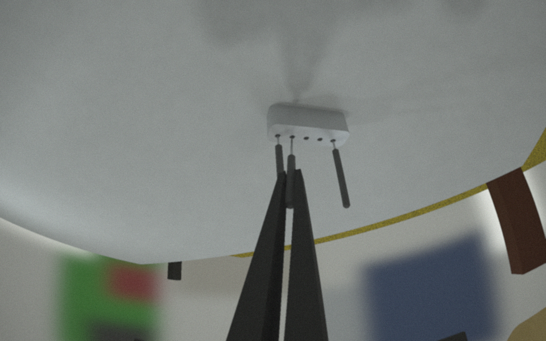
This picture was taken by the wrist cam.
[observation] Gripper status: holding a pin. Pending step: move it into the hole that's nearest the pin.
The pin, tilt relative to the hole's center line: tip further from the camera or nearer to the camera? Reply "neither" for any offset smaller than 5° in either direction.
Further
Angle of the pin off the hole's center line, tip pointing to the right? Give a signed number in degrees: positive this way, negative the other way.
3
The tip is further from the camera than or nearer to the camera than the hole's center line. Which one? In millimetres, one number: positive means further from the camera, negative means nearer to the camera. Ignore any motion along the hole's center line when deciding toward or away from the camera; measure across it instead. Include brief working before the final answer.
Tip at (291, 138), hole at (292, 137)
Gap along the axis ≈ 1.7 mm
Pushed straight in, it lands at (291, 137)
Its miss has a component of 0.2 px nearer to the camera
Scale that way ≈ 0.68 px/mm
Offset = 0.2 / 0.68 = 0.3 mm
Answer: -0.3
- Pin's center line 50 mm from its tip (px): (291, 169)
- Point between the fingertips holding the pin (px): (291, 175)
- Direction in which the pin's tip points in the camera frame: [0.06, -0.53, 0.85]
